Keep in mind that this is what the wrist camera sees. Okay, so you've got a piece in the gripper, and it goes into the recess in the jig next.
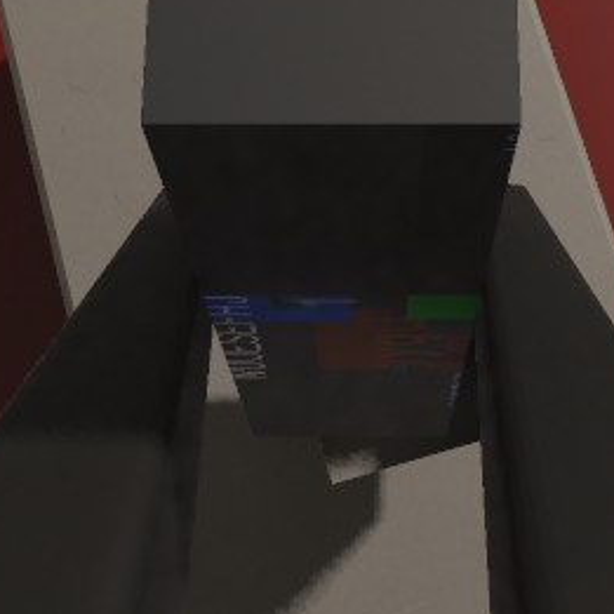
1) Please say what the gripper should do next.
Tilt the piece's upper end 4 degrees down in the image, pivoting on its bottom. Roll it 16 degrees counterclockwise, as seen from its upper end. Shift the piece 5 mm right. Then slide it straight in.
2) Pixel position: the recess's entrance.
(409,393)
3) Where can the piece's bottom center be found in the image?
(350,376)
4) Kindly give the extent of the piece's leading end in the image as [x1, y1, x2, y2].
[253, 318, 446, 436]
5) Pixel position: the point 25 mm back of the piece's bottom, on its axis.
(346,296)
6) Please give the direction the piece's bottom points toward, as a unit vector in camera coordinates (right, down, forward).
[0.00, 0.36, 0.93]
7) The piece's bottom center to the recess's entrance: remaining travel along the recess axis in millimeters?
Can't tell exactly from nearly end-on: about 0 to 11 mm. A side view would help.
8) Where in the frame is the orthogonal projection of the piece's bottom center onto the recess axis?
(411,379)
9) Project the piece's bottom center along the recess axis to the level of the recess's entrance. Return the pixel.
(352,390)
